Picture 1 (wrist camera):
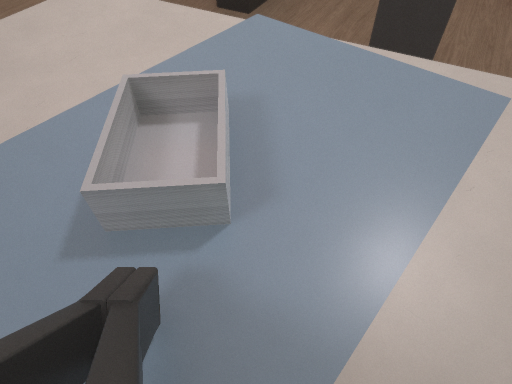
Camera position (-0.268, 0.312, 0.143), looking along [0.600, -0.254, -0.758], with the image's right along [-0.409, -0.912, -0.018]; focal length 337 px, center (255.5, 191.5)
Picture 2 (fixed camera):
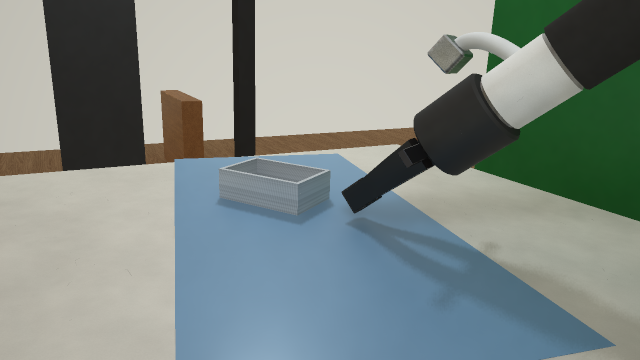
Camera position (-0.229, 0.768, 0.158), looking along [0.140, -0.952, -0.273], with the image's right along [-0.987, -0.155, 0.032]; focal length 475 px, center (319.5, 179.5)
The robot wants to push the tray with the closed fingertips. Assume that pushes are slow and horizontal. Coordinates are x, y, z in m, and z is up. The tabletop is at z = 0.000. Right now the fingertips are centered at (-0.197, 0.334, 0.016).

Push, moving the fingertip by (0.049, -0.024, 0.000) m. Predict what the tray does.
It slides along with almost no turn.

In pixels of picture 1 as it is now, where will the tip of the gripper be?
(167, 192)
